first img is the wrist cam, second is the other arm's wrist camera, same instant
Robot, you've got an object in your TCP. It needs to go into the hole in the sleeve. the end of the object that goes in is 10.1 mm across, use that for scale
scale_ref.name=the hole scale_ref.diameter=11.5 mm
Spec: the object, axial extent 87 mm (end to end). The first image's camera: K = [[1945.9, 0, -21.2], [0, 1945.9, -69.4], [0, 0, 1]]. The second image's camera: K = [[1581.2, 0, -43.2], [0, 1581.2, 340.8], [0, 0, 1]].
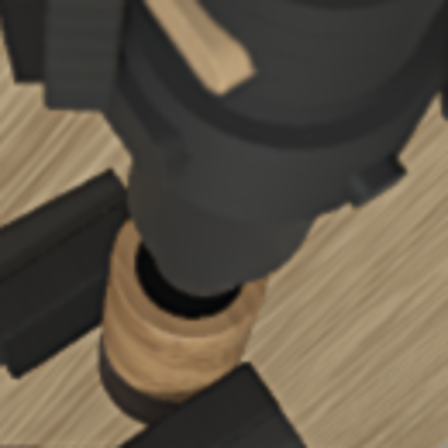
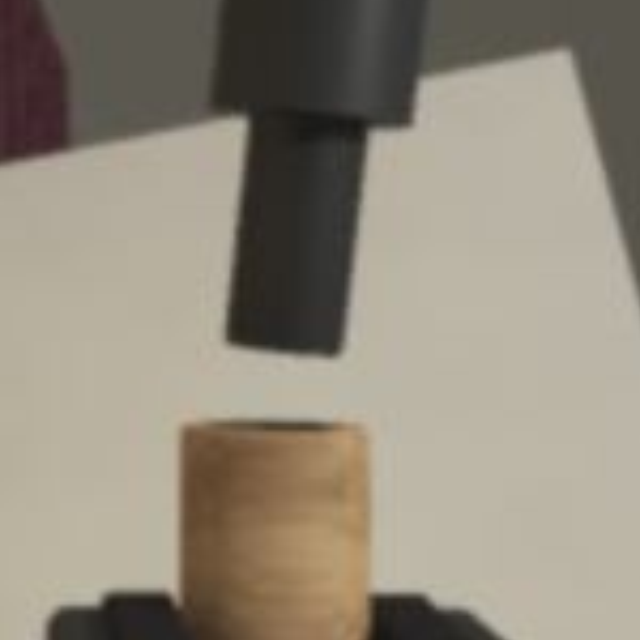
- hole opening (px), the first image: (190, 265)
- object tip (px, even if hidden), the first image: (202, 246)
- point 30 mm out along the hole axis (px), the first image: (220, 147)
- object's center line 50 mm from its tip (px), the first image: (259, 82)
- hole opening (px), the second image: (275, 425)
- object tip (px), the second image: (282, 349)
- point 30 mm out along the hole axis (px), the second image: (279, 69)
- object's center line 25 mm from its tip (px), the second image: (316, 52)
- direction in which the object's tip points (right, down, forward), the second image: [-0.10, 0.99, 0.09]
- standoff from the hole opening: 0.64 cm
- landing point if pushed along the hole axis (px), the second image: (281, 425)
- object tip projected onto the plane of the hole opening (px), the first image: (196, 269)

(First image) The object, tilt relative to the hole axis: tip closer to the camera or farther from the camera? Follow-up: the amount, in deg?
farther, 6°

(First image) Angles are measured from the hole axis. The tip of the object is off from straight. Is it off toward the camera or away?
away

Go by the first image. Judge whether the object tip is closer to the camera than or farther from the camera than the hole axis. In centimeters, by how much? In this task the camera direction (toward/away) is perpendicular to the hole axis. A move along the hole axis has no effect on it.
closer, 0.02 cm

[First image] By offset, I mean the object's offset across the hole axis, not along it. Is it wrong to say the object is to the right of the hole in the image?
No
